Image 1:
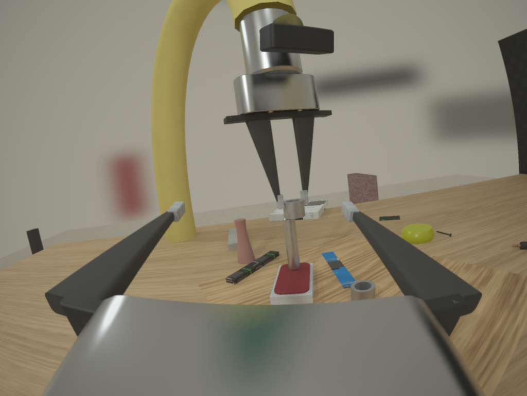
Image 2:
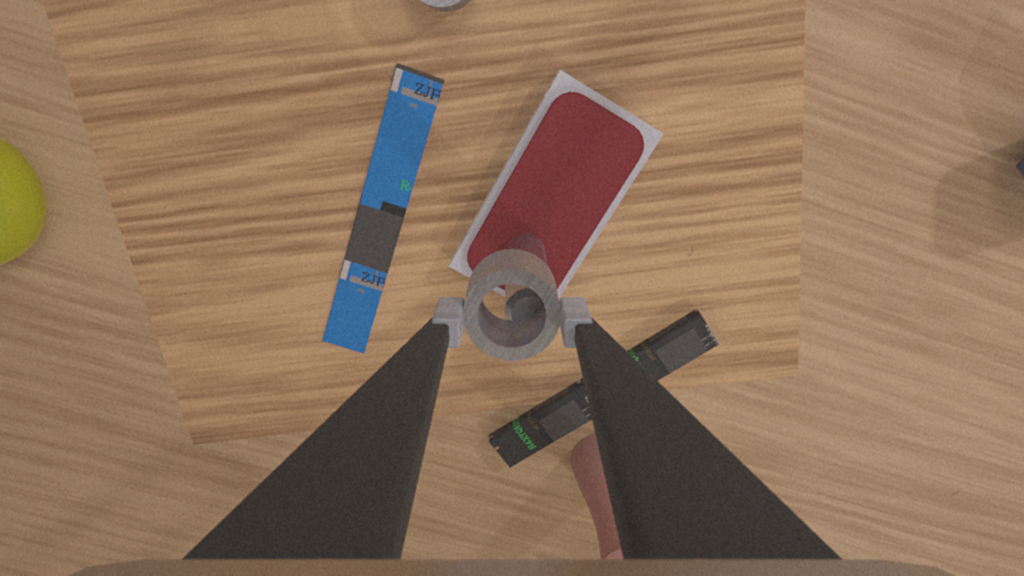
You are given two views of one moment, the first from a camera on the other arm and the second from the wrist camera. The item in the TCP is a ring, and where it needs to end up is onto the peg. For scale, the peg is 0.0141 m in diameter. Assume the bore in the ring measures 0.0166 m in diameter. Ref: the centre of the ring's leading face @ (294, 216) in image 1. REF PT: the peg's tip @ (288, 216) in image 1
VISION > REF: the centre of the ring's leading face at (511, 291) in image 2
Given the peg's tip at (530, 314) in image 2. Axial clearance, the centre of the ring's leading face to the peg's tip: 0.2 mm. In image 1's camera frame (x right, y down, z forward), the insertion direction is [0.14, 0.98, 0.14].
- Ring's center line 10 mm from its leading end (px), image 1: (293, 207)
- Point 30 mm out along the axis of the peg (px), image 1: (285, 190)
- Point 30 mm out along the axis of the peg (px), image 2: (533, 362)
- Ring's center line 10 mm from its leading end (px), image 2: (511, 304)
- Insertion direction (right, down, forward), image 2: [0.00, -0.33, 0.95]
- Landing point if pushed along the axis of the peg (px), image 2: (511, 291)
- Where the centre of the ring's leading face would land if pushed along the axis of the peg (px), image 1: (294, 216)
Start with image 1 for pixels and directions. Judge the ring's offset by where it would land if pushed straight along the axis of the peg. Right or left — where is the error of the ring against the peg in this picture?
Right
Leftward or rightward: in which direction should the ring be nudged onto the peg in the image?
Leftward
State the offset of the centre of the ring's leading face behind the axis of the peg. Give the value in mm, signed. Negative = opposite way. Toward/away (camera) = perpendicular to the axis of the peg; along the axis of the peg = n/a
-4.0
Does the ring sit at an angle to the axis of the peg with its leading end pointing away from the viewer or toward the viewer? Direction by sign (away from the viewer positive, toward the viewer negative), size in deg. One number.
0
